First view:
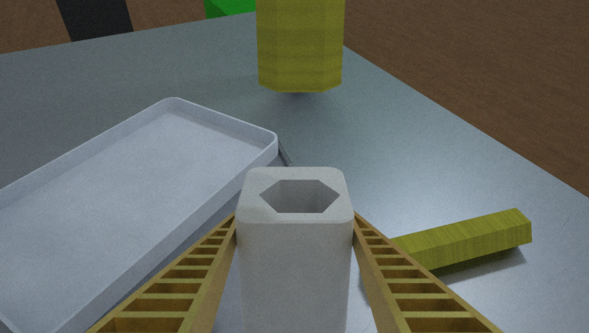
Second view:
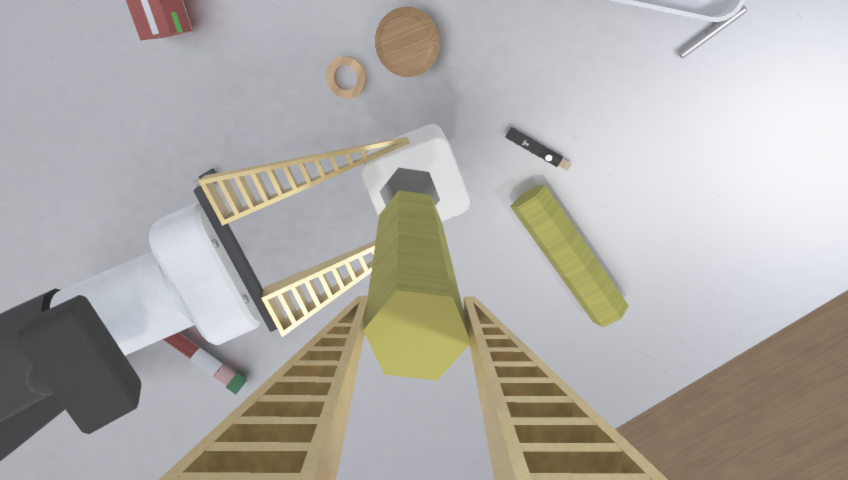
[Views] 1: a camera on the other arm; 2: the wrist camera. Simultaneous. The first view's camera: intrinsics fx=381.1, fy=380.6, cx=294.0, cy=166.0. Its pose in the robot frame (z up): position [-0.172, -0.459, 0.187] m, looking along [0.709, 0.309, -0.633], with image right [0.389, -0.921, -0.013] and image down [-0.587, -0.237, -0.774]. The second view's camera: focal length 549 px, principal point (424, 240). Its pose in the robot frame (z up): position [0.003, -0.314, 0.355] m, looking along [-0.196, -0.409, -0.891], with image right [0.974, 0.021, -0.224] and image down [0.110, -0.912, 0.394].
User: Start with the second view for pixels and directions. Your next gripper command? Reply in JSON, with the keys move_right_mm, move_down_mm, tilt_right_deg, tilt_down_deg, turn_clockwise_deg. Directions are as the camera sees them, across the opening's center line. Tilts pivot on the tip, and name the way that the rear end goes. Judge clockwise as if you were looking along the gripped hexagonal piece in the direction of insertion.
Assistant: {"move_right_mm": 0.3, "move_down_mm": 0.0, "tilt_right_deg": 0, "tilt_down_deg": 0, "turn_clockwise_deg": 0}

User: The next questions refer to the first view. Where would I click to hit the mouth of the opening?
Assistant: (299, 194)

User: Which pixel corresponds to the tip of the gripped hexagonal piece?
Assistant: (299, 84)

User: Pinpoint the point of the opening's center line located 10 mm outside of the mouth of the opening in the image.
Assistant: (299, 172)

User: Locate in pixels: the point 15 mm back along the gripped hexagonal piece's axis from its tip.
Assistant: (300, 41)

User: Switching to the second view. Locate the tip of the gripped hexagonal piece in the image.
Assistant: (410, 219)

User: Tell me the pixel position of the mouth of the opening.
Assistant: (410, 195)

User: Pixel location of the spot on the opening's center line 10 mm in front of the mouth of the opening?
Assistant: (410, 200)

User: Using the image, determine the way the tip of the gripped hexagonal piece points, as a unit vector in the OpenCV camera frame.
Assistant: [-0.04, -0.32, 0.95]

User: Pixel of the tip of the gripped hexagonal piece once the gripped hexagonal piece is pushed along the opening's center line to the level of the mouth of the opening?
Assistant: (409, 195)

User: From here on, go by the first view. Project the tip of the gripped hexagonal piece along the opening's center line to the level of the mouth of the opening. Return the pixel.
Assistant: (299, 195)
